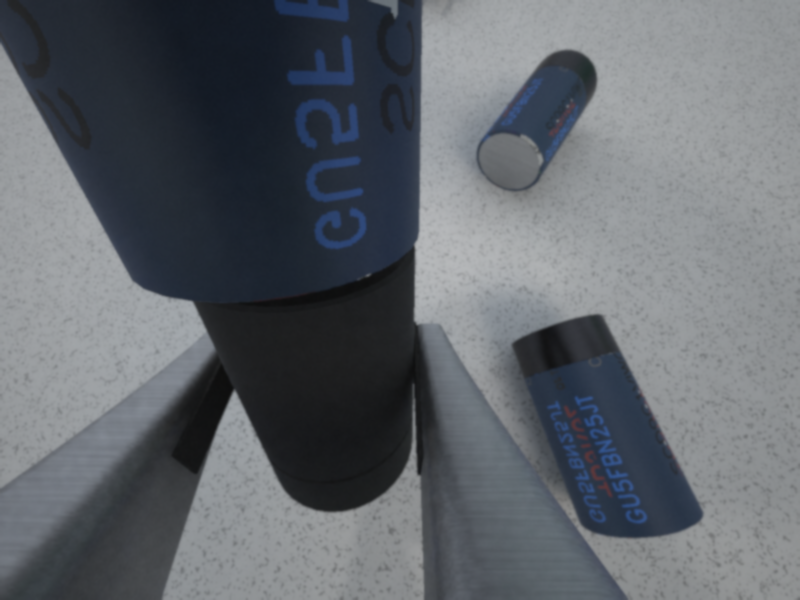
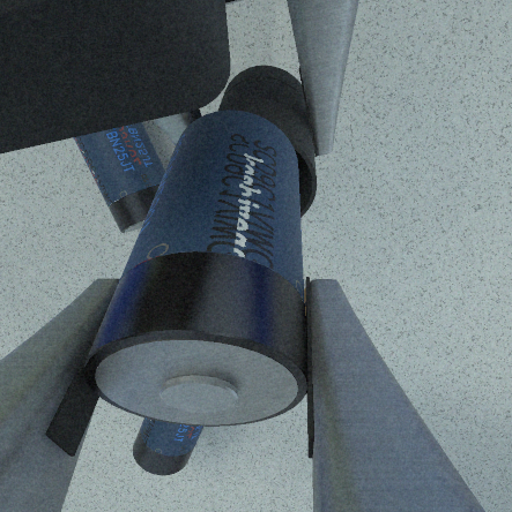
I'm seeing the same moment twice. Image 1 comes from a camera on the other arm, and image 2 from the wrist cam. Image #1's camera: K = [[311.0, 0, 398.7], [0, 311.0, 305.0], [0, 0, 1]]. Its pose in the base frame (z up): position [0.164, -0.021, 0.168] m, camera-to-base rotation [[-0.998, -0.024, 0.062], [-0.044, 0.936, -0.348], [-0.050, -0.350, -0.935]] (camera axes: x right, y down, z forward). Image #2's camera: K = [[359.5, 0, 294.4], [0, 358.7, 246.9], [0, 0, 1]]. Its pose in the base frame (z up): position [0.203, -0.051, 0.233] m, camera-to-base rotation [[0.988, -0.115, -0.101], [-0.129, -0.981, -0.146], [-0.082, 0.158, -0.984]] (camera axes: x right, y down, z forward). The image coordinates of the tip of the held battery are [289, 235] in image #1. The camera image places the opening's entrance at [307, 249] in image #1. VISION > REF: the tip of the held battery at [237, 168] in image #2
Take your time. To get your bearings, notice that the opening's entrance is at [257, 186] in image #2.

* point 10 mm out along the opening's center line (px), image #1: [294, 187]
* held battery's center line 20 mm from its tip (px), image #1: [242, 26]
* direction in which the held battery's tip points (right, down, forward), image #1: [0.02, 0.84, 0.54]
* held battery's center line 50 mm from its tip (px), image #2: [210, 327]
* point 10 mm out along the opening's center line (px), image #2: [254, 206]
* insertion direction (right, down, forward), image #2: [-0.01, -0.69, 0.73]
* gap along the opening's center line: 6.9 mm
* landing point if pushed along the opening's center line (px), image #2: [240, 155]
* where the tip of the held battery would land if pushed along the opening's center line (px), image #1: [300, 282]
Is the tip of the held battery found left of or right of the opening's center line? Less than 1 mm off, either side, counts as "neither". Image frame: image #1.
left
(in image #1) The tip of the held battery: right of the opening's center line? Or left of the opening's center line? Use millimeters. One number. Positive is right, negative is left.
-2.1
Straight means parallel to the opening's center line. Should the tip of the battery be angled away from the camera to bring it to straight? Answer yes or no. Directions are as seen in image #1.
yes
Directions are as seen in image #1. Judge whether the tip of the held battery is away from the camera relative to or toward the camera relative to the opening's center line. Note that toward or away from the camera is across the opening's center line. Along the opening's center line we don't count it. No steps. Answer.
toward
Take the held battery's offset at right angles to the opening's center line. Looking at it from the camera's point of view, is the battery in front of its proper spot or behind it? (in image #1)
front
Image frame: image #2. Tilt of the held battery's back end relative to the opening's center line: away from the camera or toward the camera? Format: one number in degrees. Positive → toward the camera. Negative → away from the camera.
-2
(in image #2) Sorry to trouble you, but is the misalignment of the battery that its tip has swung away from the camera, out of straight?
No
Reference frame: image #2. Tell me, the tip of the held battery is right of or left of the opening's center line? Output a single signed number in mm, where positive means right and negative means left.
-6.3
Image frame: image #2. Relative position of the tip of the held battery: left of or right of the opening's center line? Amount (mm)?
left, 6.3 mm
